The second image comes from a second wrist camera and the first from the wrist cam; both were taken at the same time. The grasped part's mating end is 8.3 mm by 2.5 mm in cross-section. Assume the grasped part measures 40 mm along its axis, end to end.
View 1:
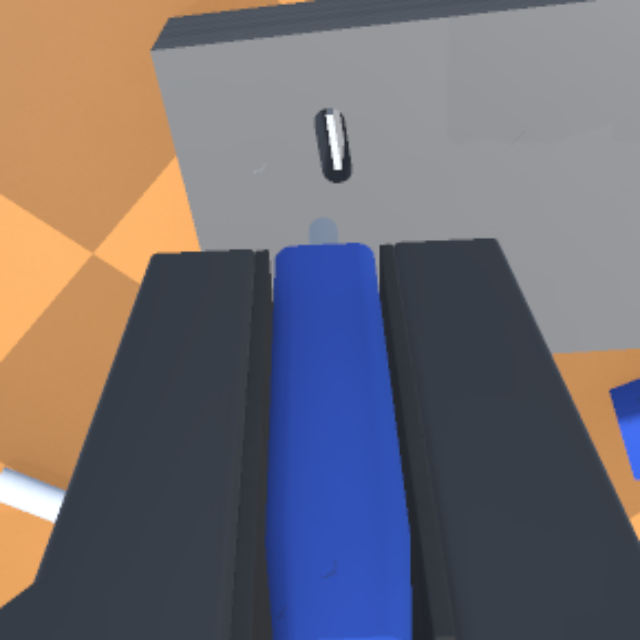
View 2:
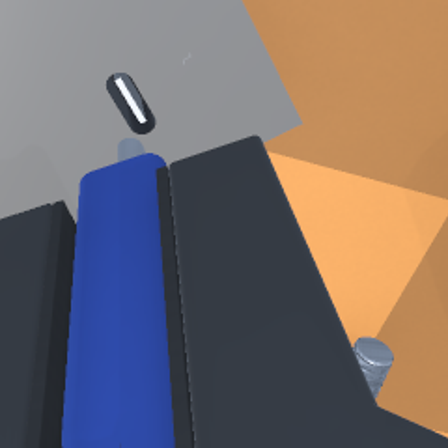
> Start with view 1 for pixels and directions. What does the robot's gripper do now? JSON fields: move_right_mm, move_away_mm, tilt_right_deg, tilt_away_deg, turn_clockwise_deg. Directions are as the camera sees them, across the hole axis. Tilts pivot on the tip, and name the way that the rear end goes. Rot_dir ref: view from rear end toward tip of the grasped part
{"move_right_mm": -0.3, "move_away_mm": -1.6, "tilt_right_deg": -5, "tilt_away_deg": 1, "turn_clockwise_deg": -6}
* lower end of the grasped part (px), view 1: (324, 254)
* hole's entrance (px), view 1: (333, 146)
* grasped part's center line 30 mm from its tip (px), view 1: (337, 543)
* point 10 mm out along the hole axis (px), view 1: (327, 198)
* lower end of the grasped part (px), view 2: (140, 170)
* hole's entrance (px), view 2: (131, 104)
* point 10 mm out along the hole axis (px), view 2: (140, 147)
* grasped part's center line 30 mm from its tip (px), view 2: (151, 427)
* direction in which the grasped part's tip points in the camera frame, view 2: [-0.01, -0.47, 0.88]
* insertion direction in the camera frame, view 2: [-0.09, -0.43, 0.90]
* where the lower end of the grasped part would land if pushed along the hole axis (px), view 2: (125, 93)
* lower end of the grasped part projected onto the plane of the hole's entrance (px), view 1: (334, 159)

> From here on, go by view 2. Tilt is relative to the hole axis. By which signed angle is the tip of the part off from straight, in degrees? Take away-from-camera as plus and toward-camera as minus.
-2°

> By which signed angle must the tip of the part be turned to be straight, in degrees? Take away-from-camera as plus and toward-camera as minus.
+2°

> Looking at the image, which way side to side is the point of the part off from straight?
Right
